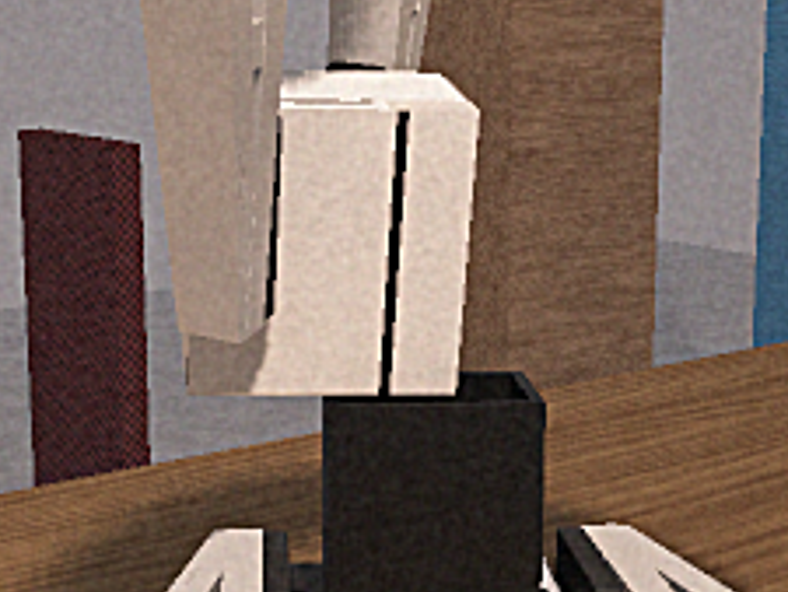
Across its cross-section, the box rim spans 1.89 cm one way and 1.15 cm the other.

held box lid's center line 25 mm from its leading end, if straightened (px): (309,89)
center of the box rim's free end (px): (429,387)
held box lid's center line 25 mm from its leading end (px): (324,94)
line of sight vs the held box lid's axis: 68.0°
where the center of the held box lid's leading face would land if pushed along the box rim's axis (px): (311,379)
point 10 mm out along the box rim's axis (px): (430,278)
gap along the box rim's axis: 1.7 mm

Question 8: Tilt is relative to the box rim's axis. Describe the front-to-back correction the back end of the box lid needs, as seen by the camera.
Leaning away from the camera

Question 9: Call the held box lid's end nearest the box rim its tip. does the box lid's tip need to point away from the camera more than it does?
no

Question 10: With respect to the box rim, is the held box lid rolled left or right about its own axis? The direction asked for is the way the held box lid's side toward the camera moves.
right

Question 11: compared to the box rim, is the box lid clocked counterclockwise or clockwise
counterclockwise
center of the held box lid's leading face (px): (311,362)

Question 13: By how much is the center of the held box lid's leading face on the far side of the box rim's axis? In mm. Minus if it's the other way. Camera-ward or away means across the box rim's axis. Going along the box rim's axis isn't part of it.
2.6

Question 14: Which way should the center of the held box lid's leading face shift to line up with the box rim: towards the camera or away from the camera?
towards

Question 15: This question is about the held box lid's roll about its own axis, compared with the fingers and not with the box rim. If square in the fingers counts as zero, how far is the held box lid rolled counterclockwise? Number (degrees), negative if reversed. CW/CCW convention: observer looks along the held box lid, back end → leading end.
30.4
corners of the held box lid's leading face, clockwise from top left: (179,330), (419,330), (455,396), (187,398)
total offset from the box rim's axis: 11.0 mm
